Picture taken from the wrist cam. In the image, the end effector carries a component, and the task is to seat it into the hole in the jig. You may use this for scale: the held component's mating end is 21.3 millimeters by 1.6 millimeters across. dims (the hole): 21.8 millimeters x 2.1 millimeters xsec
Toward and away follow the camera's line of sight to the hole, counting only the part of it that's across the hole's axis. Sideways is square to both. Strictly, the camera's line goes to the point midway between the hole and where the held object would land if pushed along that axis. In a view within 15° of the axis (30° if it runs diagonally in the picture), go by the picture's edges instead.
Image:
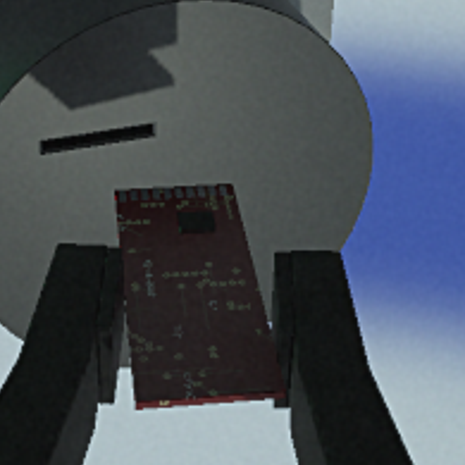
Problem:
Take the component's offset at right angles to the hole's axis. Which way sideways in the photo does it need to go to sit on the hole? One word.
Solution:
left
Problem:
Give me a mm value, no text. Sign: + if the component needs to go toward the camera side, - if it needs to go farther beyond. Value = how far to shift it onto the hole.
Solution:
4
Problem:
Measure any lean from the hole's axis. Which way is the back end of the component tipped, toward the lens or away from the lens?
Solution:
Toward the lens
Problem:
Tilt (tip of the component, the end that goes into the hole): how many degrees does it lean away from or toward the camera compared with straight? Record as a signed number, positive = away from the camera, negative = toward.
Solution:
5°
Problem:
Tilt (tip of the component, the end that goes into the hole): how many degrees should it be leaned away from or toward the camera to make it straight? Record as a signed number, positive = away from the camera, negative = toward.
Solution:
-5°
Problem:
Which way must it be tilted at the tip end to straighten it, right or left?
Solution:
left
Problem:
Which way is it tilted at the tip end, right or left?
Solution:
right
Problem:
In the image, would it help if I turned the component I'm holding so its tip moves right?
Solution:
No
